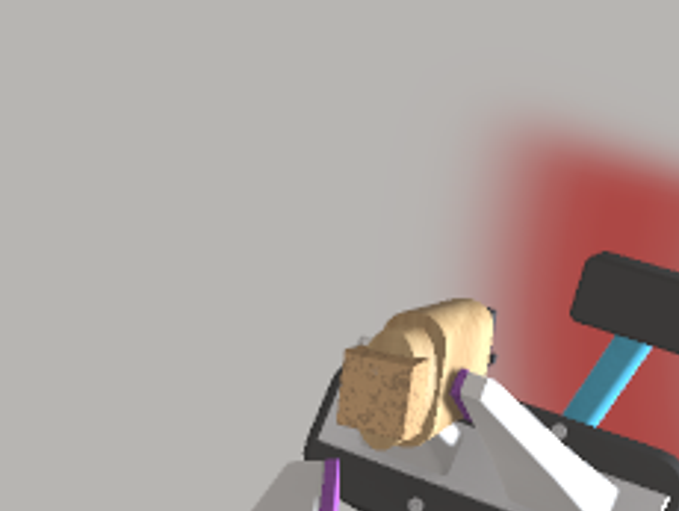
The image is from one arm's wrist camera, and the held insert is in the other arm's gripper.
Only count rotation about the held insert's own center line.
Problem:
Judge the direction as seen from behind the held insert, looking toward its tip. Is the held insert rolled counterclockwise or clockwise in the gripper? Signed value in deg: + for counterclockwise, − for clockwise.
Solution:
-6
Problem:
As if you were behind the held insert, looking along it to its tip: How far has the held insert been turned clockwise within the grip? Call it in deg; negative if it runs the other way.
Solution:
6
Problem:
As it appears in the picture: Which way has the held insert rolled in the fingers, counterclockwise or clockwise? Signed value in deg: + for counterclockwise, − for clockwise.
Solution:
6
